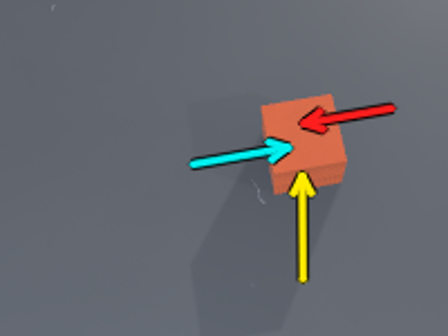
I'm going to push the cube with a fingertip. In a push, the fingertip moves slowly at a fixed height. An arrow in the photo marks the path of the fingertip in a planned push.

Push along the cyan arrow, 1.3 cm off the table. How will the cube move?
It slides along with almost no turn.
